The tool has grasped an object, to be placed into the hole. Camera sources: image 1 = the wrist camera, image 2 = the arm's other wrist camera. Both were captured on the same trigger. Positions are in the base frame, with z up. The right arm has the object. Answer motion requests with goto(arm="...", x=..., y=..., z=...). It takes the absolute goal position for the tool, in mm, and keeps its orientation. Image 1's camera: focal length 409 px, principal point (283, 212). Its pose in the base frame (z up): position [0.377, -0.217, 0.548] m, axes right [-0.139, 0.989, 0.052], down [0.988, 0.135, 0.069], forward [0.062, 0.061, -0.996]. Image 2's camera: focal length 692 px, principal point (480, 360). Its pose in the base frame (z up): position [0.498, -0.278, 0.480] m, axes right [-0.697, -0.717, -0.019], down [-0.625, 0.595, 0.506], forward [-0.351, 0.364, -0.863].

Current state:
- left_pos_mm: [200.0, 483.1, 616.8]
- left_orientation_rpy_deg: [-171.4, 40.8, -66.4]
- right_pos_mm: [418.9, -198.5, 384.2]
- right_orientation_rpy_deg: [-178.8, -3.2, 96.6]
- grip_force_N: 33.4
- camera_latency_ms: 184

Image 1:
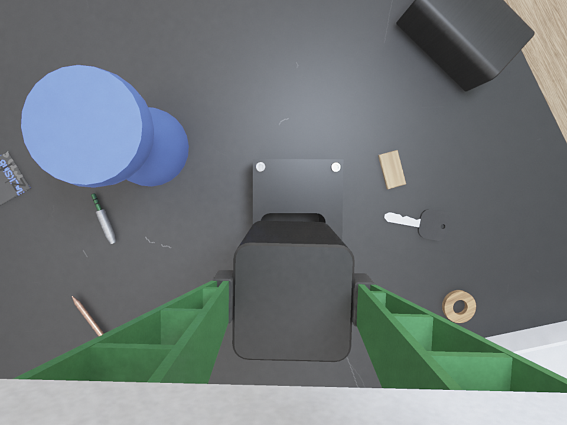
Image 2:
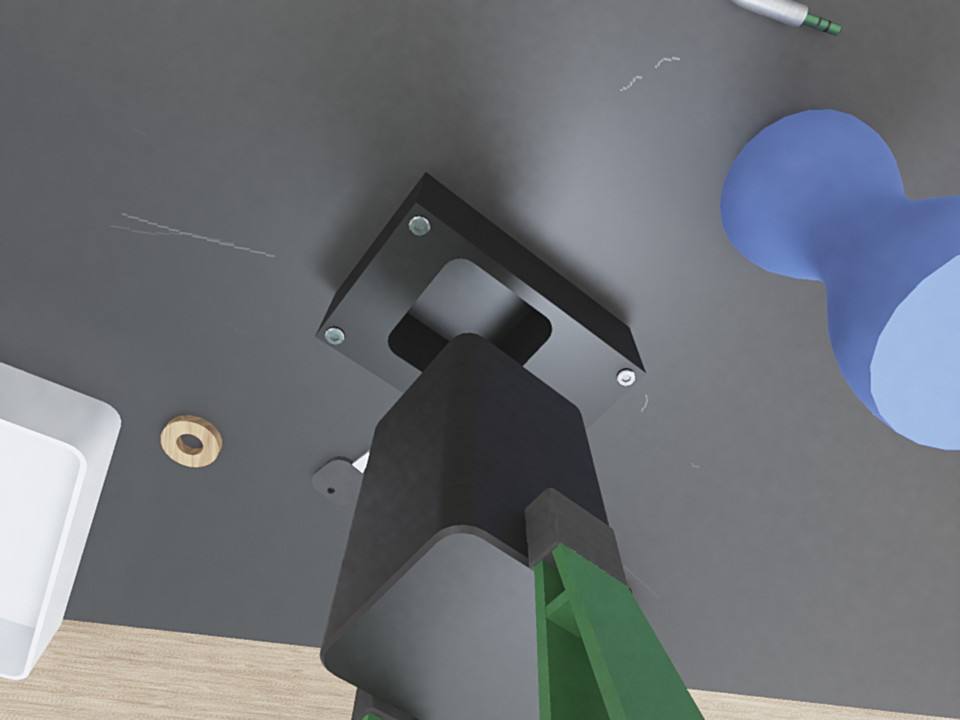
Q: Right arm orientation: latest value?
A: [-178.8, -3.2, 96.6]

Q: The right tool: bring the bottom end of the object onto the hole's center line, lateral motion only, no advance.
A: goto(arm="right", x=418.7, y=-192.2, z=384.2)
